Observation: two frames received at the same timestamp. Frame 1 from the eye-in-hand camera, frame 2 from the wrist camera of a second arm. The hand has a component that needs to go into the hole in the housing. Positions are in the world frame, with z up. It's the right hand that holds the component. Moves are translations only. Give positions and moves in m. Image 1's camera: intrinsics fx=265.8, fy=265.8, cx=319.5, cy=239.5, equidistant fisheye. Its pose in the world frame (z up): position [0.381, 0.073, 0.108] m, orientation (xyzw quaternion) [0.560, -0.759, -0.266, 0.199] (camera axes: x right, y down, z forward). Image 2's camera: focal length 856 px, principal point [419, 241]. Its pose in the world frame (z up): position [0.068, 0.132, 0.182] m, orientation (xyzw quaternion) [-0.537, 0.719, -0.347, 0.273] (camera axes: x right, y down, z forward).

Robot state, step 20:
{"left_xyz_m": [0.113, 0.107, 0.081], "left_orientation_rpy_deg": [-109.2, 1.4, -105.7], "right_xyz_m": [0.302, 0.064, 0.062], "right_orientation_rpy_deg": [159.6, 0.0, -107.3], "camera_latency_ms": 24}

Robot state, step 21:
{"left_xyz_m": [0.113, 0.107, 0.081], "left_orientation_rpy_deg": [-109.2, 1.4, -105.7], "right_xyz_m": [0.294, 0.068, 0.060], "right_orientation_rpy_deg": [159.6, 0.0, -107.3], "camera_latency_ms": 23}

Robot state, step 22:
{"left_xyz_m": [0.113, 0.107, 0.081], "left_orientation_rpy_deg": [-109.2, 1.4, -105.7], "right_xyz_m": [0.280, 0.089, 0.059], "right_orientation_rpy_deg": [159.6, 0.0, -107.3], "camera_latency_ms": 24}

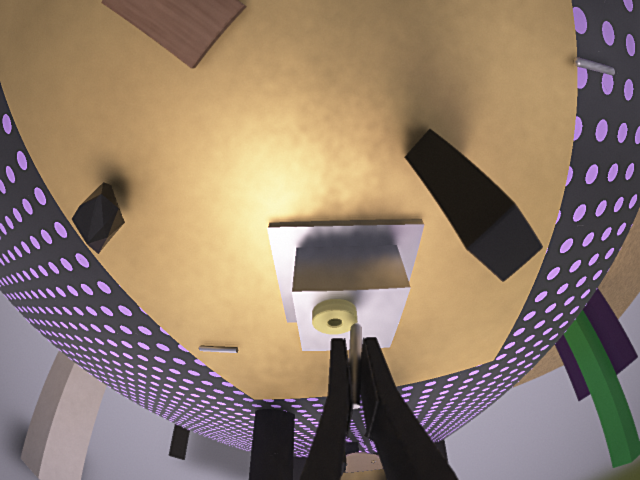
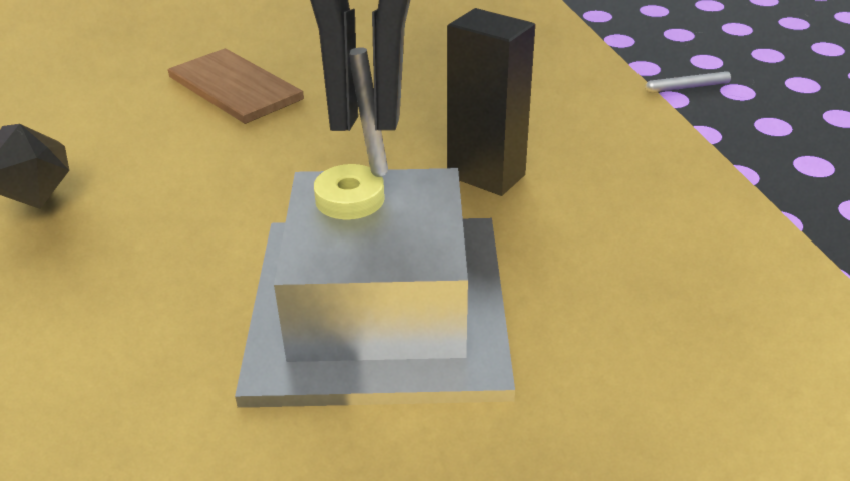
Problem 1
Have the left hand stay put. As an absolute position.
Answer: [0.113, 0.107, 0.081]
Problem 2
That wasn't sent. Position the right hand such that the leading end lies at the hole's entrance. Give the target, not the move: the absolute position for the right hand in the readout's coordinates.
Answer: [0.282, 0.098, 0.057]
